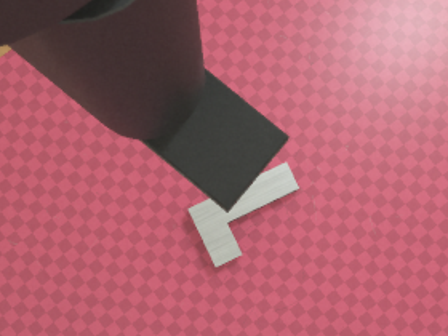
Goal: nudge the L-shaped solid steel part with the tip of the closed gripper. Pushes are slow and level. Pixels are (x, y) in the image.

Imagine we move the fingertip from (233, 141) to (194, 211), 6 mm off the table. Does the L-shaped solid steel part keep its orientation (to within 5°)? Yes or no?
No
